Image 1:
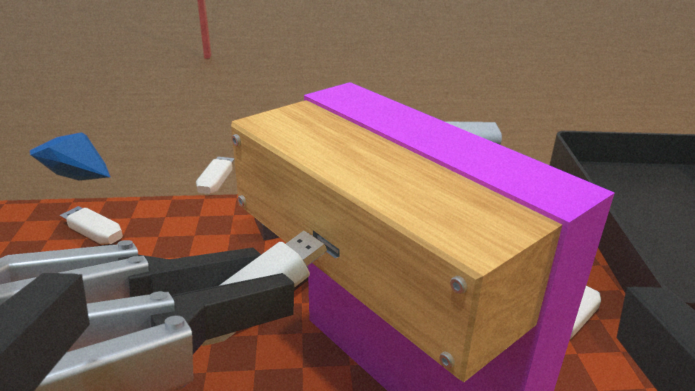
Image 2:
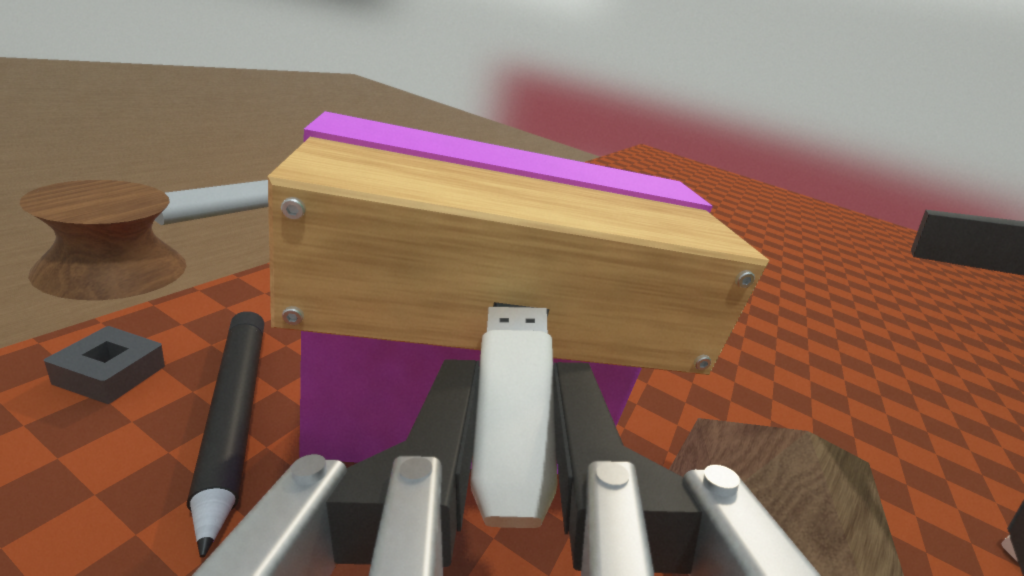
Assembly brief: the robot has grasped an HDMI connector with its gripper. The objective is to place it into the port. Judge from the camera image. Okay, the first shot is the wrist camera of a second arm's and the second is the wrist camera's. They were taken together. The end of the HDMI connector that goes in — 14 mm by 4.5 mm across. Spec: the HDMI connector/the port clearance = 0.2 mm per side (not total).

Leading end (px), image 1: (316, 241)
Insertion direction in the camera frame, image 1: [0.76, -0.32, 0.56]
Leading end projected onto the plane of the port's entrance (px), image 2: (516, 306)
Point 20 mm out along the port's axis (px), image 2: (531, 364)

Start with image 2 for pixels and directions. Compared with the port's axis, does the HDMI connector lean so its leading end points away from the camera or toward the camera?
Toward

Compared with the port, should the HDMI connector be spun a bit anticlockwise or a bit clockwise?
clockwise

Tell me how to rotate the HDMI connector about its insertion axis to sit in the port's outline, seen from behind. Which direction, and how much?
Clockwise, 13 degrees
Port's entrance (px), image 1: (325, 245)
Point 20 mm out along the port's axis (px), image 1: (276, 268)
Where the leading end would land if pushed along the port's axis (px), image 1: (323, 238)
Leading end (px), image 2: (517, 312)
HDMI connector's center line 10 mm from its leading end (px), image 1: (293, 259)
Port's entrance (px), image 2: (520, 313)
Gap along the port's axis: 3 mm

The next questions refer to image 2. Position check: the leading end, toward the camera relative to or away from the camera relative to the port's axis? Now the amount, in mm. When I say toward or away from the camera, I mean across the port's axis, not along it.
2 mm toward

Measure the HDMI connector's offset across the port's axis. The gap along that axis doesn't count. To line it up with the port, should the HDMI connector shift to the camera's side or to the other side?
the other side
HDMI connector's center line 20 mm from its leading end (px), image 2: (515, 383)

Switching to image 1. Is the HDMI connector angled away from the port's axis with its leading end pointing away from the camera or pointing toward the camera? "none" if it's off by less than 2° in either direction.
Toward
